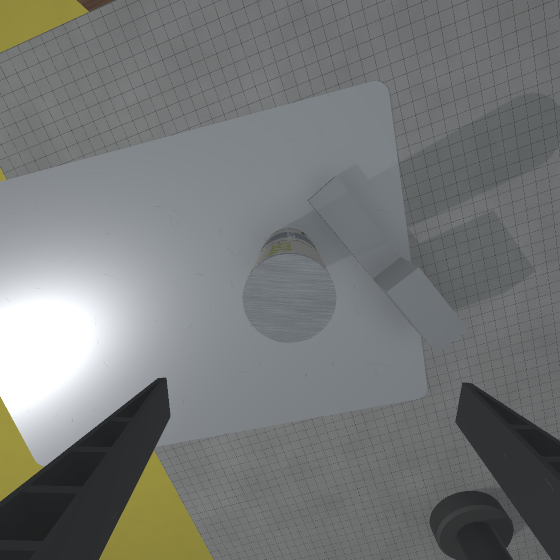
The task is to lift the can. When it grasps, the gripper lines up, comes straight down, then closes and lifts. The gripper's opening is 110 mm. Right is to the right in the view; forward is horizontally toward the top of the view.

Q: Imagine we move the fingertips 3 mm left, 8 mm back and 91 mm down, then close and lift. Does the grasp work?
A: No

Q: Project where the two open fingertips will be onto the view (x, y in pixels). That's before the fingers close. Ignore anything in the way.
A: (215, 322) and (380, 324)

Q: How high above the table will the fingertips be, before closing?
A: 107 mm

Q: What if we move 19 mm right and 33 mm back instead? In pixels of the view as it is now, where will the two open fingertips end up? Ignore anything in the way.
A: (221, 468) and (492, 474)

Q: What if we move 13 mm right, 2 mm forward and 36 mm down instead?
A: (220, 348) and (446, 352)

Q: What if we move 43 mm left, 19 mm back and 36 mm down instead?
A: (115, 384) and (330, 388)

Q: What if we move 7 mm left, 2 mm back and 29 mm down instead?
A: (176, 362) and (408, 365)
